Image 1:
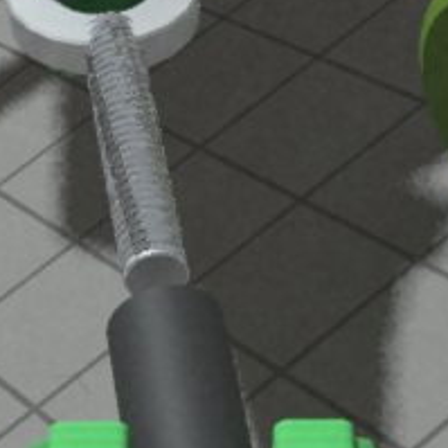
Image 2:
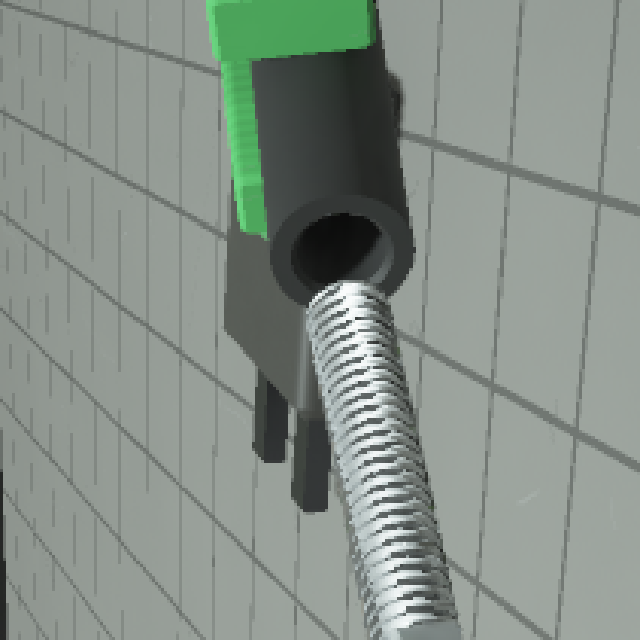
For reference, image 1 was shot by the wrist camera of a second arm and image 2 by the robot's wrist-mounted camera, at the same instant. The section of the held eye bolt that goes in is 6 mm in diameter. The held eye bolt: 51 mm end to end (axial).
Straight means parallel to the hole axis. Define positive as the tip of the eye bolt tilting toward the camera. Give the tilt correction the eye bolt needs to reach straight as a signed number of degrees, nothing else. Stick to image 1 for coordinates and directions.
-3
